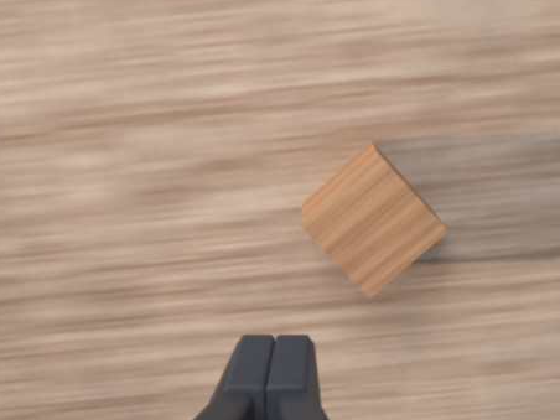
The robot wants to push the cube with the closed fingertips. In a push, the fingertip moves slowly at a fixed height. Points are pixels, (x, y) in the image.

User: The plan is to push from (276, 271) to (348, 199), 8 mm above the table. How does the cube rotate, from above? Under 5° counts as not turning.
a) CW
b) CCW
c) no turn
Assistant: a
